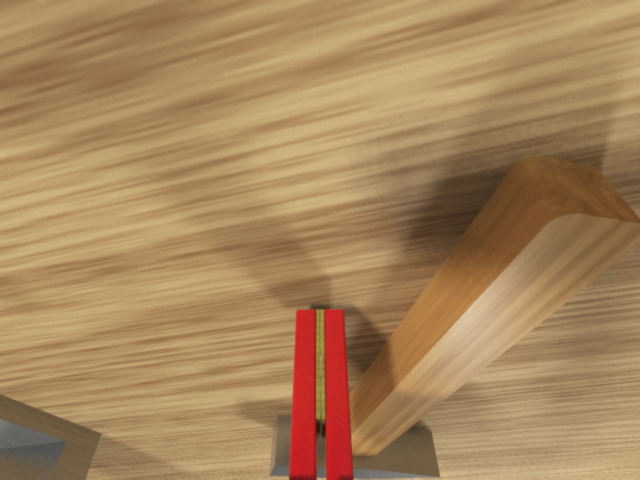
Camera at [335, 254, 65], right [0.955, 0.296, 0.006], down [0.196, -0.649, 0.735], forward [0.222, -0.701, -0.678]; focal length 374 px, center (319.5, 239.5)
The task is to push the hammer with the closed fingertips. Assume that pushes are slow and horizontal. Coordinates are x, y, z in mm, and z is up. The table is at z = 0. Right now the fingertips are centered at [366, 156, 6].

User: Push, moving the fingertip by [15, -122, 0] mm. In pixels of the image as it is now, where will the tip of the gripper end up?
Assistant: [280, 436]

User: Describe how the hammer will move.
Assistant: It slides, and turns counterclockwise by about 30° (seen from above).

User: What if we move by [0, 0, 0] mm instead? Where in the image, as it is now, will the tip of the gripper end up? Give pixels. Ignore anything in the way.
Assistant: [320, 324]

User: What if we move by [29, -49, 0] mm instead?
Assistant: [351, 390]

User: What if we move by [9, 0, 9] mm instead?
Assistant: [349, 354]

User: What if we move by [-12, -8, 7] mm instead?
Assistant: [273, 351]
